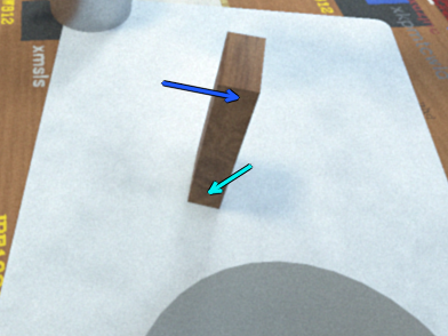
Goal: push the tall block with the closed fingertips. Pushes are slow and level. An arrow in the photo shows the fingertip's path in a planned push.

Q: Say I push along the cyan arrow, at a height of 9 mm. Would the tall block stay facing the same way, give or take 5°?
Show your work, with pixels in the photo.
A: The push goes from (249, 166) to (210, 191).
In the photo, it goes mostly left.
The center of mass is at (223, 127). Projected to the push's height, it's at (209, 172).
The push's line passes below the center of mass.
Pushing left, below the center of mass, turns it clockwise.
Answer: No
